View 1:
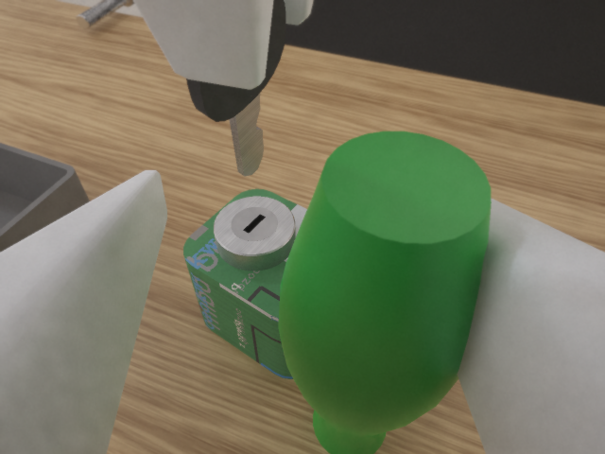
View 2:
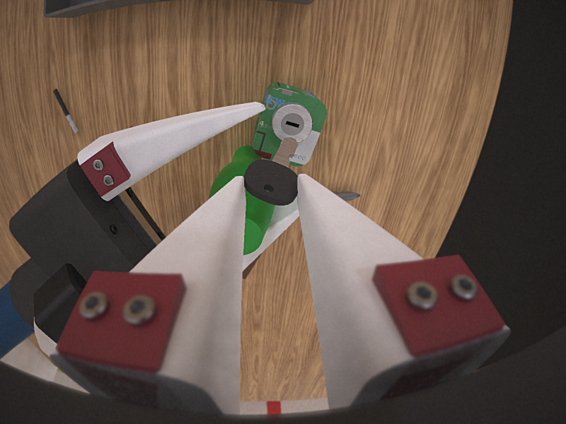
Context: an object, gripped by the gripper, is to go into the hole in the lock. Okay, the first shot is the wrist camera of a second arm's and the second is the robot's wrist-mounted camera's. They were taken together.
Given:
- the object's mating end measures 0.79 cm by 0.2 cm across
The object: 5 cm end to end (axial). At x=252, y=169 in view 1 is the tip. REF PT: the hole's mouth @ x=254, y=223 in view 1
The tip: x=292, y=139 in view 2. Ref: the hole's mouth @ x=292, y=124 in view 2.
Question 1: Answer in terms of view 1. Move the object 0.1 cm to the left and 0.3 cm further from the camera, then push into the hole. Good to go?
No. Swing the object's tail end 19° further from the camera, pivoting on its tip. Then make that move, and push it straight in.
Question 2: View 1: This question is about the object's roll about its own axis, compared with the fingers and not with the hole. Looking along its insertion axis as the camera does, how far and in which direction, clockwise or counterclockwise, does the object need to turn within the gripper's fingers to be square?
It needs to turn 19° counterclockwise in the fingers.
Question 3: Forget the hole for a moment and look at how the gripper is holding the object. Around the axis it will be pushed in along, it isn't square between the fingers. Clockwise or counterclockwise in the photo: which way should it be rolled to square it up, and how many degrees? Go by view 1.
counterclockwise, 19 degrees
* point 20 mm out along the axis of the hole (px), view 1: x=248, y=171
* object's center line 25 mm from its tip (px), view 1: x=245, y=106
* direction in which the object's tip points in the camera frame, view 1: [-0.05, 0.40, 0.92]
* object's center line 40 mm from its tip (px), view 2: x=271, y=183
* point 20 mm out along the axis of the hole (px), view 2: x=296, y=134
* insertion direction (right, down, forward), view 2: [-0.06, -0.55, 0.83]
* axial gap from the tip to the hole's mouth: 2.3 cm
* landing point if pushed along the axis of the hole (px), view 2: x=288, y=127
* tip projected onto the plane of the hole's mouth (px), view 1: x=258, y=230
